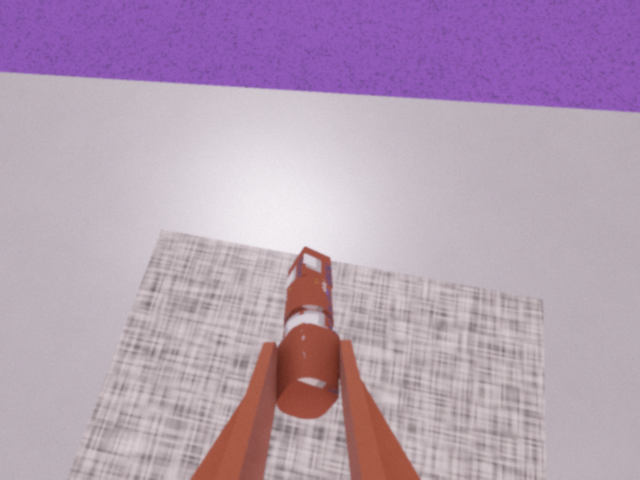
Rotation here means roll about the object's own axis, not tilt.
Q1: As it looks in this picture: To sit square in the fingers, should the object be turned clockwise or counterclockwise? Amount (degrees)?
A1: counterclockwise, 30.1°
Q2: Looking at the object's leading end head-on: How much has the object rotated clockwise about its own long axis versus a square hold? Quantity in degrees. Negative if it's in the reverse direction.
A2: -30.1
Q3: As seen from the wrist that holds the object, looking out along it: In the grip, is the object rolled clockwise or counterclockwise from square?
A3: clockwise
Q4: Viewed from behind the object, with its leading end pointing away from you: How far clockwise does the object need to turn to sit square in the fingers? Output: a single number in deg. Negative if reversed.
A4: -30.1
